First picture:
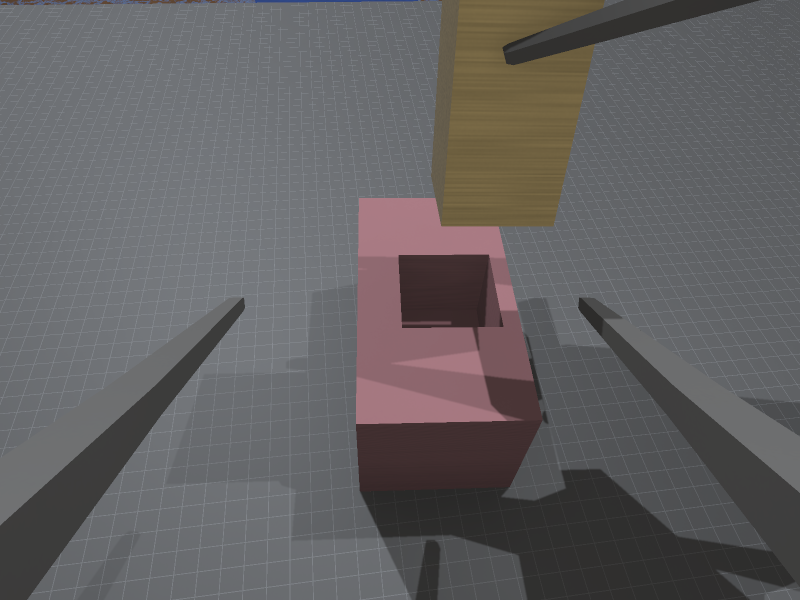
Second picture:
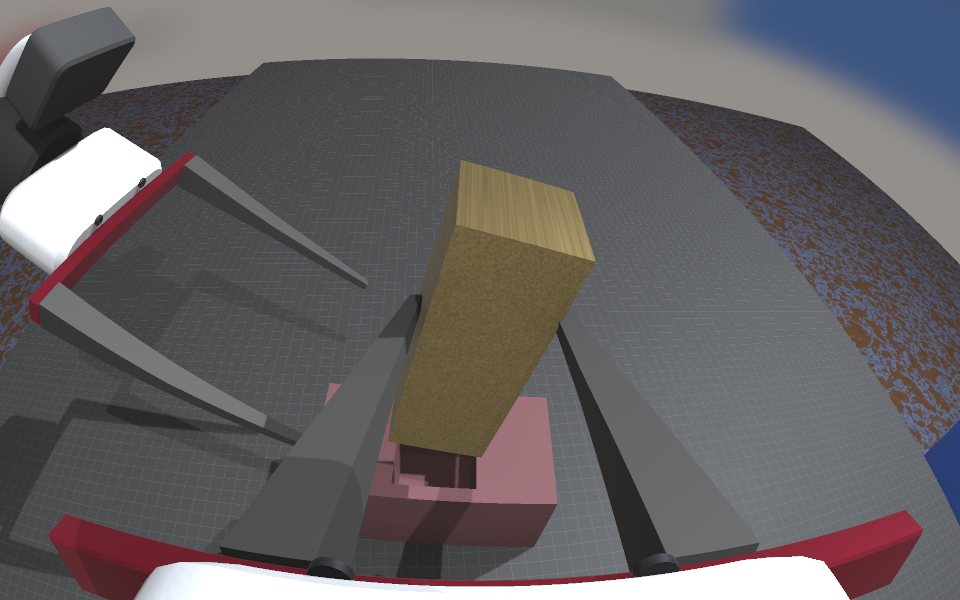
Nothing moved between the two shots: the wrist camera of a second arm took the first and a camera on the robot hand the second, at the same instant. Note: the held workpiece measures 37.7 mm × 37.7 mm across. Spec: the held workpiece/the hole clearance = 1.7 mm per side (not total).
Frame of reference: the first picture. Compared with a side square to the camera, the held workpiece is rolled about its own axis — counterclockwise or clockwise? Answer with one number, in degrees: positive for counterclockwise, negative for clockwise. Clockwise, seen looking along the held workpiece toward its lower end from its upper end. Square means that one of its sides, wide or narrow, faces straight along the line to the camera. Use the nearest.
13.4
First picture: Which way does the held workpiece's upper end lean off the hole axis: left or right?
Left
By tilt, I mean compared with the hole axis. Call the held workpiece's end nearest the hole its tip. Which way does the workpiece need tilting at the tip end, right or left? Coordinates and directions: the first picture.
Left
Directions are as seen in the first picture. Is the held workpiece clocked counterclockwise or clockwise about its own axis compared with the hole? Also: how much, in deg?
0.0 degrees
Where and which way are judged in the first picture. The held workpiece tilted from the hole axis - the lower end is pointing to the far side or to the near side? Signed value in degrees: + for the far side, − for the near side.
-11.4
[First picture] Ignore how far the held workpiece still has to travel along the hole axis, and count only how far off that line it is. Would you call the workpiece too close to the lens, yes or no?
No
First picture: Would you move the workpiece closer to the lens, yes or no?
Yes
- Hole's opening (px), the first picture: (448,289)
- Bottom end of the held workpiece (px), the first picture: (488,199)
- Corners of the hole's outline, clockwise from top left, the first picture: (398,254), (489,254), (503,326), (402,328)
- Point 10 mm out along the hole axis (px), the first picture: (450,273)
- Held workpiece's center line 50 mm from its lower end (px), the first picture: (508,50)
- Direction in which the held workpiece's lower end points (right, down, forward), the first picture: [-0.03, 0.78, 0.62]
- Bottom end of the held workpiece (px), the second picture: (437,411)
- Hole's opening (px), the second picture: (436,451)
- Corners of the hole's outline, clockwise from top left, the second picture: (399,415), (476,420), (476,489), (391,483)
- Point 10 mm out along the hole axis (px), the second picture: (436,440)
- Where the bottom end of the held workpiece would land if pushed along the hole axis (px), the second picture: (435,467)
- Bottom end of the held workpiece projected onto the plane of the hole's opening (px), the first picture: (470,288)
